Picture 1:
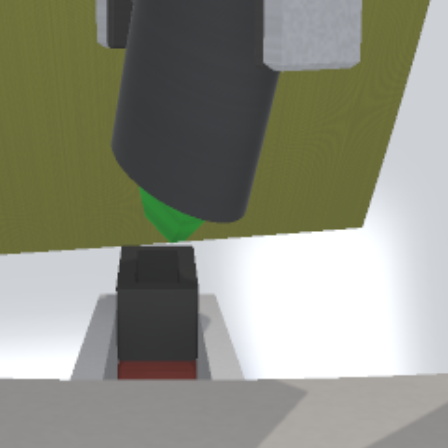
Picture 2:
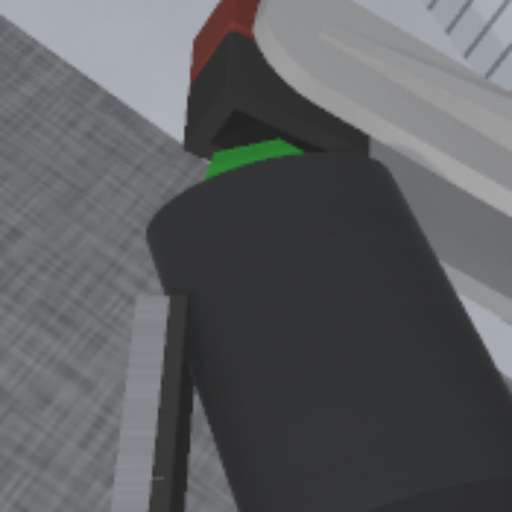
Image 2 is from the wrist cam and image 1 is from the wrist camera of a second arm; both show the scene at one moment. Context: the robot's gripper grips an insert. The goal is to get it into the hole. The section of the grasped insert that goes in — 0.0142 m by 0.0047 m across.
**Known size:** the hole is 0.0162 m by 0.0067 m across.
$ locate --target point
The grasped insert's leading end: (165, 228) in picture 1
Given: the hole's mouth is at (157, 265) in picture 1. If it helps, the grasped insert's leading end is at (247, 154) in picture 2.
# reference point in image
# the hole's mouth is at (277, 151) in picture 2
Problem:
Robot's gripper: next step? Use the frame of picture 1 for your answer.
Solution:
Swing the insert's tail end 9° left and 15° away from the camera, pivoting on its tip. Turn it 31° clockwise, as seen from its tail end. Shift the insert 0.001 m left and 0.005 m towards the camera. Then push it straight in.
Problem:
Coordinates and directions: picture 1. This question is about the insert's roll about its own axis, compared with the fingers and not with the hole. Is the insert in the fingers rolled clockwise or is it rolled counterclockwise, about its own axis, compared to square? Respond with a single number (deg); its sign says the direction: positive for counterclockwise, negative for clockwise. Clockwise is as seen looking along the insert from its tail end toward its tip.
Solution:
0
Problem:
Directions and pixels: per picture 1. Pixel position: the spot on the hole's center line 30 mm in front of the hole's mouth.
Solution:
(157, 76)
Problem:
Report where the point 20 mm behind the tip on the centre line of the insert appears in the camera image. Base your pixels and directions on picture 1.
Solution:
(186, 117)
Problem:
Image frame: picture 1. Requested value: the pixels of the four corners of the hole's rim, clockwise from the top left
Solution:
(137, 249), (177, 249), (179, 282), (135, 282)
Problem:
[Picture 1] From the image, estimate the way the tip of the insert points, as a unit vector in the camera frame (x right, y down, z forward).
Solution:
[-0.17, 0.86, 0.49]
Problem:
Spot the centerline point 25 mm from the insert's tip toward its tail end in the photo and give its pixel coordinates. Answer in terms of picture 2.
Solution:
(309, 294)
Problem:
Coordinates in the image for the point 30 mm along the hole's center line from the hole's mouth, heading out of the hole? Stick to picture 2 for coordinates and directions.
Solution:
(272, 326)
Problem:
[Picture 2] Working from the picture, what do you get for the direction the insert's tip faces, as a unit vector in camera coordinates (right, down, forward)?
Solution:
[-0.31, -0.69, 0.66]
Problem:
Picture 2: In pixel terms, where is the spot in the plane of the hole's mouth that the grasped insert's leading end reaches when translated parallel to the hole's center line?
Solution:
(248, 129)
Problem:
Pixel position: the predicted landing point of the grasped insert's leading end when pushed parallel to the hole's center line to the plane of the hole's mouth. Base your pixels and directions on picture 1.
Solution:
(164, 255)
